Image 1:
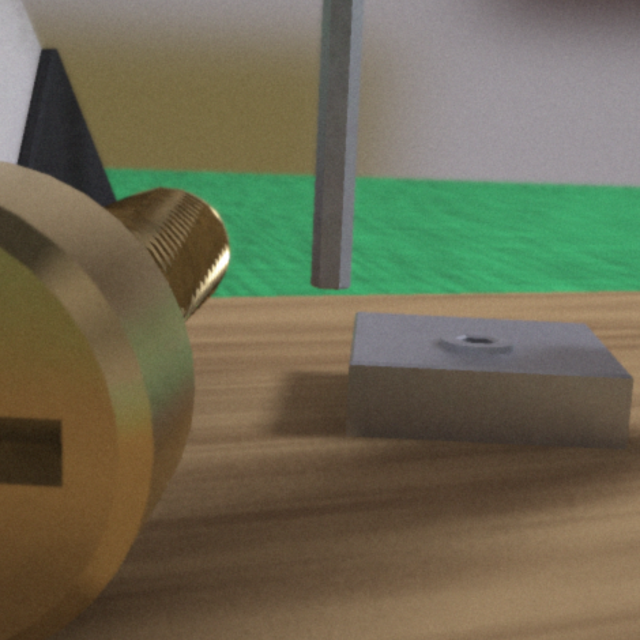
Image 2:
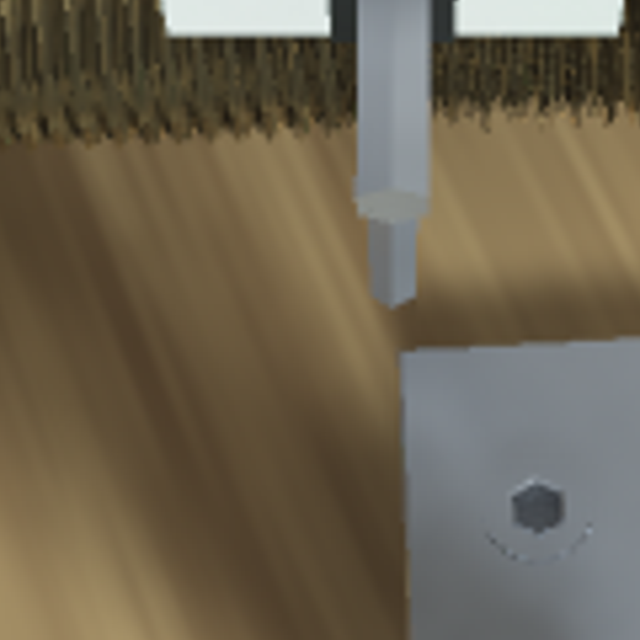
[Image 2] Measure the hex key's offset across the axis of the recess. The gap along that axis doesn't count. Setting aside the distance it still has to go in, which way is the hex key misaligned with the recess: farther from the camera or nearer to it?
Farther
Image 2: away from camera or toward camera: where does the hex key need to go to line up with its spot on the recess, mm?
toward camera, 21.4 mm
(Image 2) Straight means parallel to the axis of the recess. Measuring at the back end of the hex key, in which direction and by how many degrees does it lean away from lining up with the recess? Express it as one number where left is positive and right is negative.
-3.2°
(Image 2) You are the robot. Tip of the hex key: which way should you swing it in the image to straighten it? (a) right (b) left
a
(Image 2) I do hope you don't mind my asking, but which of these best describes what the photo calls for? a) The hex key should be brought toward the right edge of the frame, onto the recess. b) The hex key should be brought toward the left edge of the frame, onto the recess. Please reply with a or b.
a
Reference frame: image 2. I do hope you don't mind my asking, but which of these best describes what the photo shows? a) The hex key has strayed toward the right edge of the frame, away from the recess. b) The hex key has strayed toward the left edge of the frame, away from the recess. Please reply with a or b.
b
